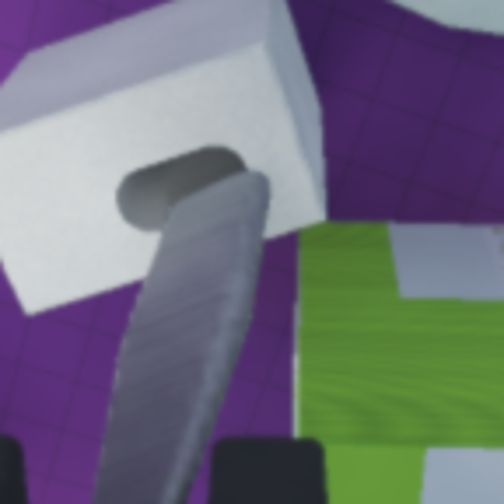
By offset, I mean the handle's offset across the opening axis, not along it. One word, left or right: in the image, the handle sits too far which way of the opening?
right
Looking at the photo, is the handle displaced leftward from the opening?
No
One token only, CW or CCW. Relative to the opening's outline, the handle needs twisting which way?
CW
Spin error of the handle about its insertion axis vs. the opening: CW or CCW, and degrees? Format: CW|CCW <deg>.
CCW 6
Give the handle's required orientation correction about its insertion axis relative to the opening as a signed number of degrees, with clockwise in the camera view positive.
6°
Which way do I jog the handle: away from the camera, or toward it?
away
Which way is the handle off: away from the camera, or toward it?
toward
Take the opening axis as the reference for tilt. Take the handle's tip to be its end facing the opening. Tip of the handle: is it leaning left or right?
Right.
